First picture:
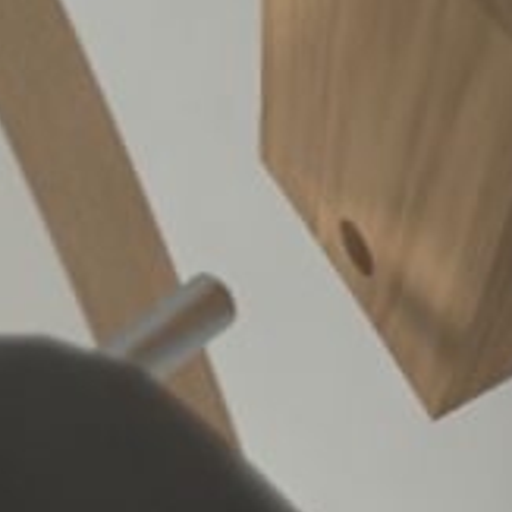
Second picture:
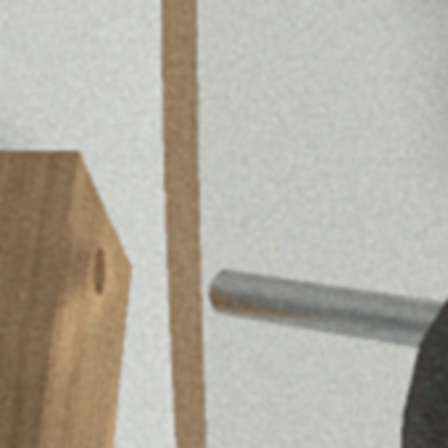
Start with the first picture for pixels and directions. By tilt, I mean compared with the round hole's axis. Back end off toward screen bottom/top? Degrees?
Toward screen bottom, 8°
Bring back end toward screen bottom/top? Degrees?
Toward screen top, 8°
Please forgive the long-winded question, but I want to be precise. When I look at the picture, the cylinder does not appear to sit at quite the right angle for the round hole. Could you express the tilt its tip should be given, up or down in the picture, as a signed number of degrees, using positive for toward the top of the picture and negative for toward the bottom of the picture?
-8°
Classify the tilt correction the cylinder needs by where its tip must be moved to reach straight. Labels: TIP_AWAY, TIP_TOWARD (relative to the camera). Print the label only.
TIP_TOWARD
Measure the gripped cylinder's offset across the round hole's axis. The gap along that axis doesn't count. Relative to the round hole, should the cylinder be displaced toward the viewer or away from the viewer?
Away from the viewer
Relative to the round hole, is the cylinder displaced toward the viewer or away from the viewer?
Toward the viewer
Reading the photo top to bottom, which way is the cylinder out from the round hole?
Toward the top
